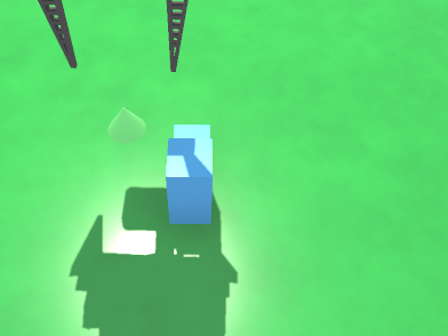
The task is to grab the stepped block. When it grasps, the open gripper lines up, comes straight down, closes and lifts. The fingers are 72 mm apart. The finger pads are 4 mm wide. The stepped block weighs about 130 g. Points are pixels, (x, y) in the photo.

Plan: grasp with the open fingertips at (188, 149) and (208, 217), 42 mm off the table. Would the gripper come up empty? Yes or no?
No
